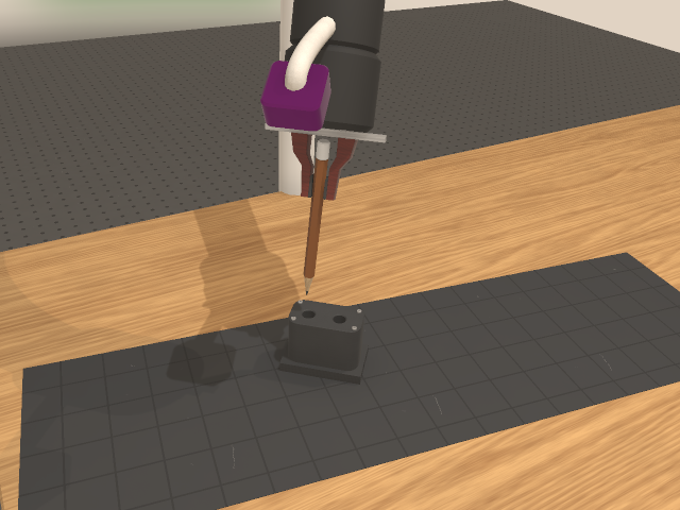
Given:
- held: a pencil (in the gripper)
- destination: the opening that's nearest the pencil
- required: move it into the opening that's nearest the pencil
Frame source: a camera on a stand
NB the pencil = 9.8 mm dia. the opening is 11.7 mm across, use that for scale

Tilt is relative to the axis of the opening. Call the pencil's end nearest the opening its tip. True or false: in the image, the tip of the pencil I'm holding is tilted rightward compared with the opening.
False
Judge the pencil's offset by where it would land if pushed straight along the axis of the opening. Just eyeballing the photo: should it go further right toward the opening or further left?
It should go further right.
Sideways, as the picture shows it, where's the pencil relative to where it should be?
Too far left
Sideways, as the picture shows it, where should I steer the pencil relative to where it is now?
Further right
